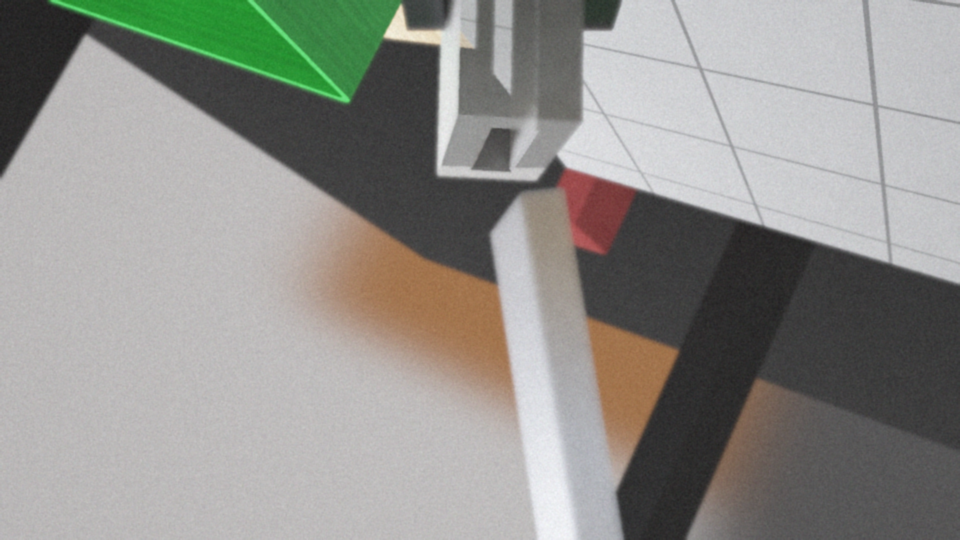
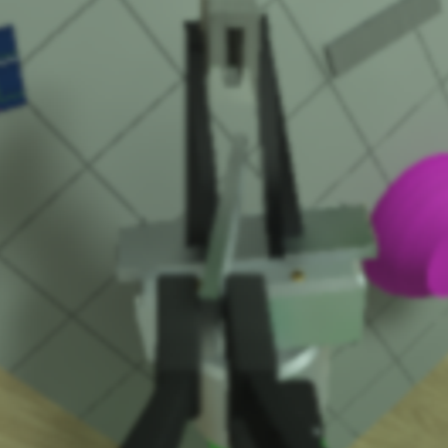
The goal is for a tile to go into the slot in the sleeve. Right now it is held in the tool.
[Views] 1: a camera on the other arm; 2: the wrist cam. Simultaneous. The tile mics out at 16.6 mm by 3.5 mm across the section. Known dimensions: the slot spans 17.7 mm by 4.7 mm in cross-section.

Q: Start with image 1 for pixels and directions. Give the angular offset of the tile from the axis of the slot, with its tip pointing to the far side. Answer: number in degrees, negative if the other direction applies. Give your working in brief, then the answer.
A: If it were straight, the tile would be seen about 78° from end-on
It's seen about 80° from end-on
Its rear end leans 80 - 78 = 2° to the far side, so its tip points to the near side
Final answer: -2
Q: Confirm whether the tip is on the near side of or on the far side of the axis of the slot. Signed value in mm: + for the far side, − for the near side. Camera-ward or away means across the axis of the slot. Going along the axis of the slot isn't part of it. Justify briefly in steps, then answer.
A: Image 1: tip at [523, 211], slot at [501, 151]
Image 2: tip at [239, 159], slot at [234, 58]
Let g be the gap along the axis, d the offset away from image 1's camera, and s the offset to the right in image 1
s ≈ 2.3 mm
In image 1 it looks 5.1 mm out along the axis: 0.96 g + 0.27 d = 5.1
In image 2 it looks 26.6 mm out along the axis: 0.38 g - 0.92 d - 0.07 s = 26.6
Solving: g = 12.1 mm, d = -24.1 mm
Final answer: -24.1
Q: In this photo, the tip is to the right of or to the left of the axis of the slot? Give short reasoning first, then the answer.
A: Tip at [523, 211], slot at [501, 151]
Gap along the axis ≈ 12.0 mm
Pushed straight in, it lands at [525, 79]
Its miss has a component of 22.1 px right
Scale that way ≈ 9.78 px/mm
Offset = 22.1 / 9.78 = 2.3 mm
Final answer: right
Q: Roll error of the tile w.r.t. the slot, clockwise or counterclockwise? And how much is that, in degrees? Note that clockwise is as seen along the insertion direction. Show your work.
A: Across its tip, its midline runs from [503, 214] to [543, 209]
Matched to the slot, that would run from [503, 214] to [543, 209]
So it's rolled about 0°
Final answer: 0°
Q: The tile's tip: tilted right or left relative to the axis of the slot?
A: left
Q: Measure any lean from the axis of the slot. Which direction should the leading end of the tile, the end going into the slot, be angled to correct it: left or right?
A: right
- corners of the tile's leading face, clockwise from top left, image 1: [519, 192], [563, 187], [526, 226], [490, 231]
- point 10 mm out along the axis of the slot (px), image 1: [500, 237]
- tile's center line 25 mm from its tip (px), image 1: [570, 501]
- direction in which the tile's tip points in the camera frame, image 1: [-0.15, -0.98, 0.12]
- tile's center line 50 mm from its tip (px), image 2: [217, 275]
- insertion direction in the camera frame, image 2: [-0.03, -0.53, 0.85]
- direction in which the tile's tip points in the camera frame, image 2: [0.14, -0.52, 0.84]
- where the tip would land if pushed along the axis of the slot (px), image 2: [235, 138]
